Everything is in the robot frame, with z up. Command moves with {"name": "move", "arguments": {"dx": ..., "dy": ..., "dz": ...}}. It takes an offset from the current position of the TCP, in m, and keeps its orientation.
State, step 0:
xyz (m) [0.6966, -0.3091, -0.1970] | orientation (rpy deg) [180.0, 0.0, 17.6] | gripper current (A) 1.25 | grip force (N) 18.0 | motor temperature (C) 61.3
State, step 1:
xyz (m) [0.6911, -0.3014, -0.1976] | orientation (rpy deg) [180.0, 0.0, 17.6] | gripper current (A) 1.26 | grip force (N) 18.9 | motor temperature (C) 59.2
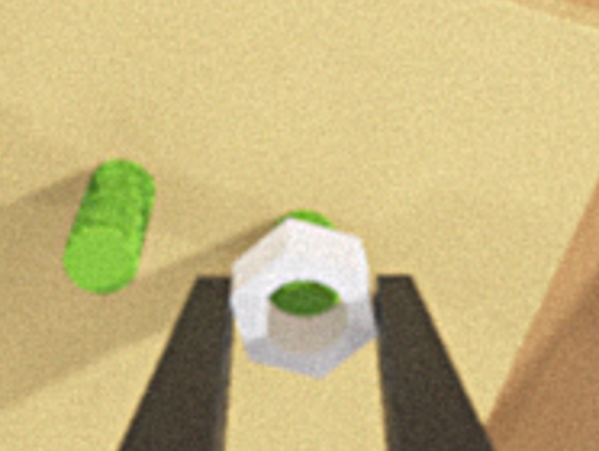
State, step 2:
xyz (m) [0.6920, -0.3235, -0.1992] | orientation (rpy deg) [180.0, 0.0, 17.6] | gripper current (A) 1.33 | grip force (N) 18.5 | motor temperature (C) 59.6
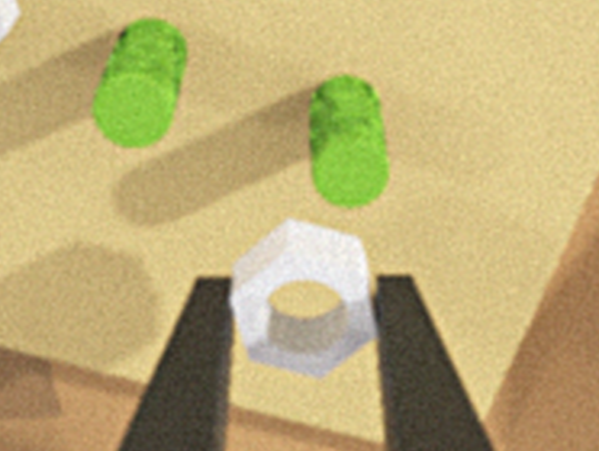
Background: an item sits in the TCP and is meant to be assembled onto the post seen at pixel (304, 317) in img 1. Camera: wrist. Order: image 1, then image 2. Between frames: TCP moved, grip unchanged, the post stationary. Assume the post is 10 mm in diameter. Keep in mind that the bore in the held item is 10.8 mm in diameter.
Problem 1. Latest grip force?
18.5 N
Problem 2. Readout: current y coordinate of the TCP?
-0.3235 m
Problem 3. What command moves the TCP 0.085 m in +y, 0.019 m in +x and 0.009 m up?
{"name": "move", "arguments": {"dx": 0.0190, "dy": 0.0850, "dz": 0.0090}}
